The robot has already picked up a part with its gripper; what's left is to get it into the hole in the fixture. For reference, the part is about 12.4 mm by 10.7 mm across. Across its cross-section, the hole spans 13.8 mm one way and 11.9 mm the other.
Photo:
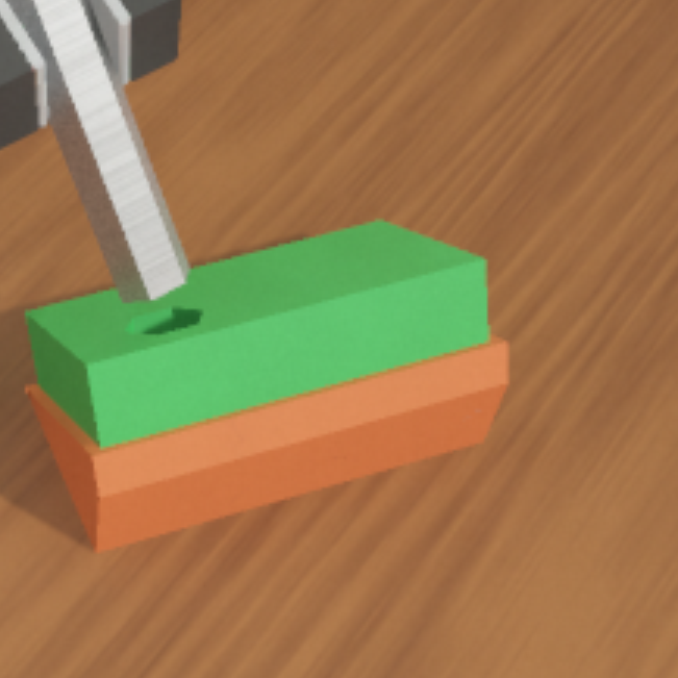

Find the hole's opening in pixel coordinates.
(164, 321)

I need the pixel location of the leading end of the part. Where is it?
(155, 285)

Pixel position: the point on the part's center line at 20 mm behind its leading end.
(110, 168)

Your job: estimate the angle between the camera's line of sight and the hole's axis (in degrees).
73

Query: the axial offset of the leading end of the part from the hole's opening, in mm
6.4

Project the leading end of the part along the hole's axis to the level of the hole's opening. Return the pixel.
(161, 323)

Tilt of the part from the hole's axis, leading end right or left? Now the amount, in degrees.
12° right

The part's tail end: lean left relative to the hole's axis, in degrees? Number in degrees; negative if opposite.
+12

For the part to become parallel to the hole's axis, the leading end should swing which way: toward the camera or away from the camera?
Toward

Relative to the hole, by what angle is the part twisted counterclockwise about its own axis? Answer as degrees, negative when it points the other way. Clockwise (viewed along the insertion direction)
+2

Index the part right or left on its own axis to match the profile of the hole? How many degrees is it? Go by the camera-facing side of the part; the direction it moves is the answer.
2° left
